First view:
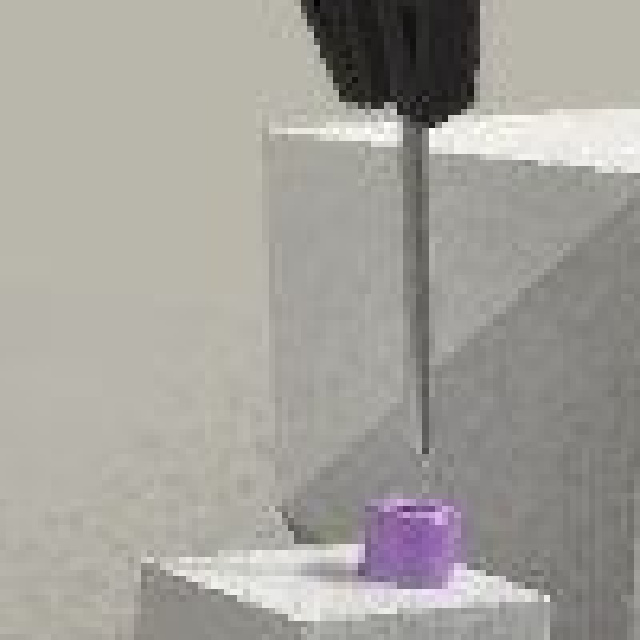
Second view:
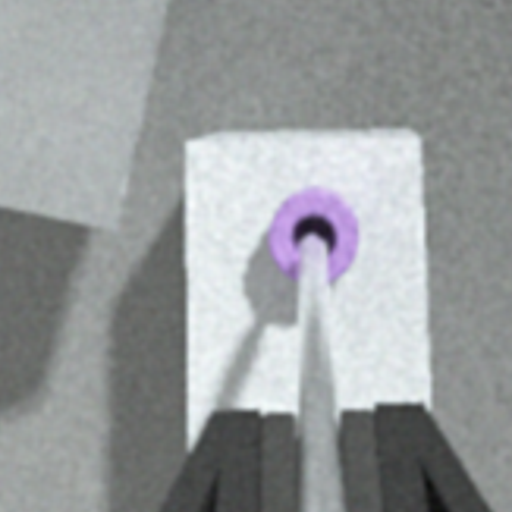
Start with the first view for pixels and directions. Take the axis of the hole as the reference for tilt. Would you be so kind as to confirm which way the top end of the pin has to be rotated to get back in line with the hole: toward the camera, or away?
Away
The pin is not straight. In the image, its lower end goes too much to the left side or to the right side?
right
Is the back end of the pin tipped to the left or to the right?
left
